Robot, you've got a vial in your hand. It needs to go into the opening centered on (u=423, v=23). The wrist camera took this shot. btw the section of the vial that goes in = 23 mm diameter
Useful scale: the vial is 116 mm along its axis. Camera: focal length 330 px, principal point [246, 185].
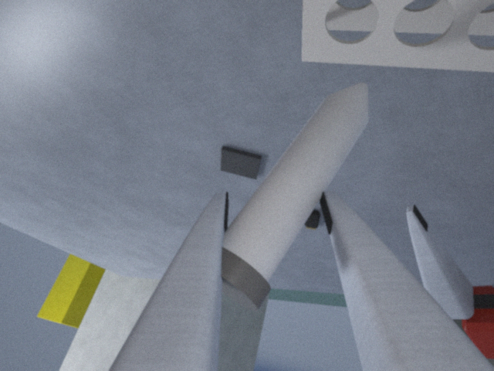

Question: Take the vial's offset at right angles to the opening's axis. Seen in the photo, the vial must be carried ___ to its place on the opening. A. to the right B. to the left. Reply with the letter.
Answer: A

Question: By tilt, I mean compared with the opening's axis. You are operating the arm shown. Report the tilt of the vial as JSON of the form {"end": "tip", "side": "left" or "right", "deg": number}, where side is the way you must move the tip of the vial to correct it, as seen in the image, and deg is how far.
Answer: {"end": "tip", "side": "left", "deg": 19}

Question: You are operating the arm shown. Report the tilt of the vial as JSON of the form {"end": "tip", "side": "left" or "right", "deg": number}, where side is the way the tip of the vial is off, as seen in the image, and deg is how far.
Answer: {"end": "tip", "side": "right", "deg": 19}

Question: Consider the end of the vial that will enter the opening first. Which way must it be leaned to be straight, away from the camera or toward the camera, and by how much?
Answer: Toward the camera, 7°

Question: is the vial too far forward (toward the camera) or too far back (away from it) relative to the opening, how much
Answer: too far back, 18 mm
